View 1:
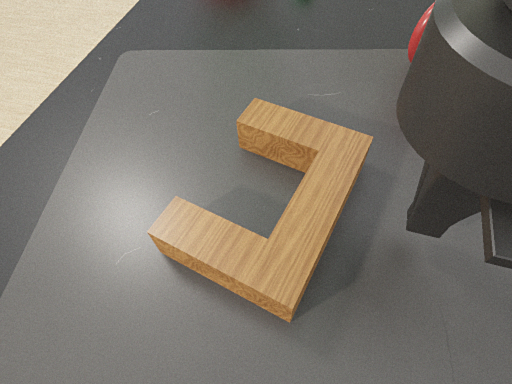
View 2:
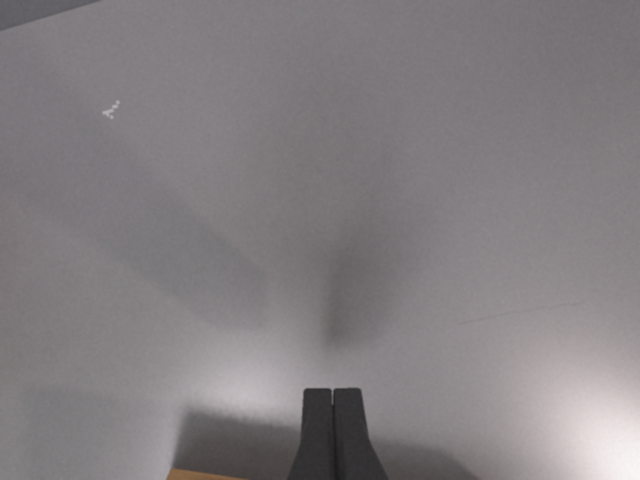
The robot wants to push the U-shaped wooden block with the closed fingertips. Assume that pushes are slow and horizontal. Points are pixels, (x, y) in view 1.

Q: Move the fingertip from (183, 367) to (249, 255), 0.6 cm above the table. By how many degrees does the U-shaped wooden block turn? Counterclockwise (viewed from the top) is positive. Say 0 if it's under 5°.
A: 0
